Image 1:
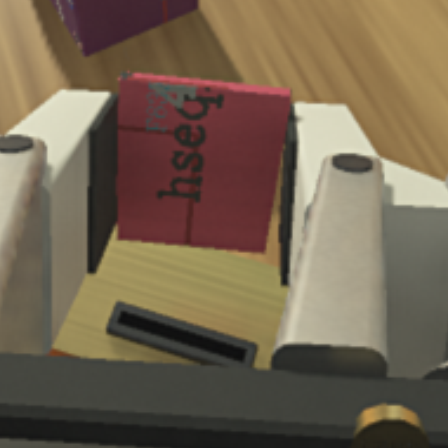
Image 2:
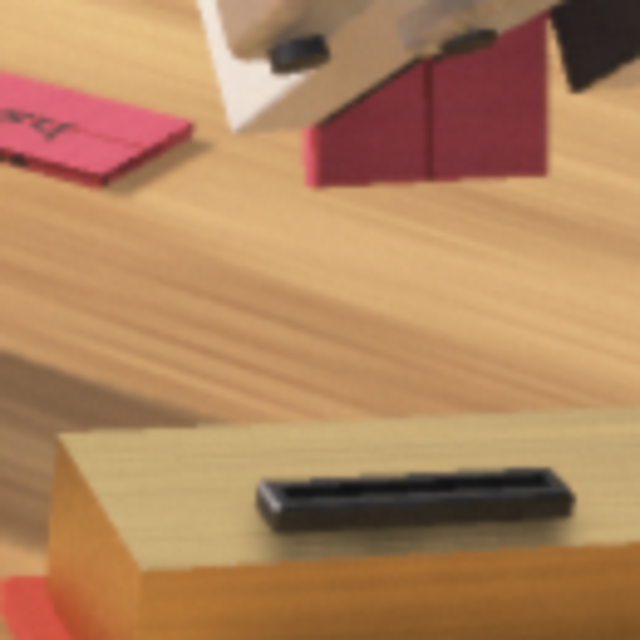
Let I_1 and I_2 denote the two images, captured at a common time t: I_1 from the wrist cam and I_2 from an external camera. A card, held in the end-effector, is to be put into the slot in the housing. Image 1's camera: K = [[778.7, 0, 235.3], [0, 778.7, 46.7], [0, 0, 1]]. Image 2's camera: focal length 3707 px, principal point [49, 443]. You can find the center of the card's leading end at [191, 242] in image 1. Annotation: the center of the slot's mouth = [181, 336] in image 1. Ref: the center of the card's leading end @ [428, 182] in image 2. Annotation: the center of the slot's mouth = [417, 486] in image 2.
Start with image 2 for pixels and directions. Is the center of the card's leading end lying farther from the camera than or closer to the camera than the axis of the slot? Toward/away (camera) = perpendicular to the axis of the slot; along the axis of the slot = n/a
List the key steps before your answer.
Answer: Image 2: leading end at [428, 182], slot at [417, 486]
Image 1: leading end at [191, 242], slot at [181, 336]
Let g be the gap along the axis, d the offset away from image 2's camera, and s the offset to the right in image 2
s ≈ -2.3 mm
In image 2 it looks 26.0 mm out along the axis: 0.91 g + 0.42 d = 26.0
In image 1 it looks 3.5 mm across the axis (right is positive): 0.76 d + 0.65 s = 3.5
Solving: g = 25.5 mm, d = 6.6 mm
Answer: farther
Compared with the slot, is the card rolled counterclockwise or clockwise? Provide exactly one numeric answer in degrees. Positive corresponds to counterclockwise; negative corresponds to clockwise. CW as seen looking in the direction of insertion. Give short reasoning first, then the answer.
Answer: Across its leading end, its midline runs from [311, 188] to [542, 175]
Matched to the slot, that would run from [296, 187] to [558, 177]
So it's rolled about 13° counterclockwise
Answer: 13
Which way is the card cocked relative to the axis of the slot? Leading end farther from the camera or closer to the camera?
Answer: closer
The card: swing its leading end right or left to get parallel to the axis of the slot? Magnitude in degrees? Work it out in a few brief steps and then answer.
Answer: Leading end at [428, 182]
10 mm back along its center line: [427, 64]
If it were straight, that would be at [442, 71]
The difference has a component of 16.1 px left
At about 11.81 px/mm, that's 16.1 / 11.81 = 1.4 mm
Its rear end leans asin(1.4 / 10) = 8° that way, so its leading end points right
Answer: left, 8°
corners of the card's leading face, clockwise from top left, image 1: [118, 231], [265, 245], [264, 255], [116, 240]
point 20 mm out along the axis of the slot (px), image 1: [176, 295]
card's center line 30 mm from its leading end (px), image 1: [204, 95]
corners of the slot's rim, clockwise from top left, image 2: [280, 486], [542, 473], [553, 486], [289, 499]
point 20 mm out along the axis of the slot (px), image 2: [445, 273]
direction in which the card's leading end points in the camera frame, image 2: [0.02, 0.99, 0.12]
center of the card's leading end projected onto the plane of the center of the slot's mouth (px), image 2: [395, 451]
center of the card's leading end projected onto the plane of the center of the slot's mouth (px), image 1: [195, 300]
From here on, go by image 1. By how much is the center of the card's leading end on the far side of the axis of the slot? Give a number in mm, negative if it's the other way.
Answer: 6.2
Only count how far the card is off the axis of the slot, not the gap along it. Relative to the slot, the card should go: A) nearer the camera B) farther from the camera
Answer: A
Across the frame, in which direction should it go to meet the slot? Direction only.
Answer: left
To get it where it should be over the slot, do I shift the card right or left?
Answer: left
